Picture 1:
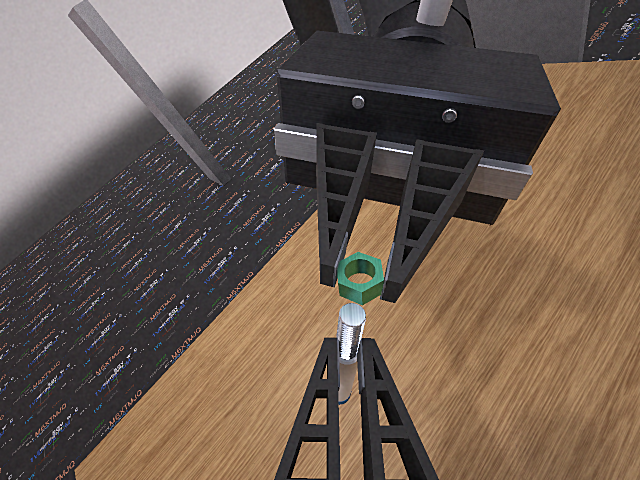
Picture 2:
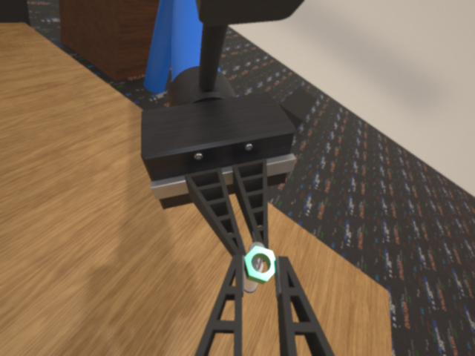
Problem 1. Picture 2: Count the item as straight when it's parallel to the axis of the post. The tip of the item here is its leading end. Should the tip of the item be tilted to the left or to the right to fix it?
The tip should be tilted to the right.
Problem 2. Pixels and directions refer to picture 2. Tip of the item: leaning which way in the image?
Left
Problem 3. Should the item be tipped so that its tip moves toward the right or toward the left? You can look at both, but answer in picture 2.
Its tip should move toward the right.
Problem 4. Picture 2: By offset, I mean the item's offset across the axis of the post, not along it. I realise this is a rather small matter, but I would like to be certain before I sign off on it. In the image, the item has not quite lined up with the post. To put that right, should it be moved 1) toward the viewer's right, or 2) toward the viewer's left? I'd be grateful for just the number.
2
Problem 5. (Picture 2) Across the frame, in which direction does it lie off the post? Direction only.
right
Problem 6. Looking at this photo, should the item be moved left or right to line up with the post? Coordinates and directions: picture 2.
It should be moved left.
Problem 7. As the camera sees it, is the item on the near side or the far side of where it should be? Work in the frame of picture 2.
the near side
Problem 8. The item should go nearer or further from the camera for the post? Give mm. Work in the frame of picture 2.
Further, 9 mm.
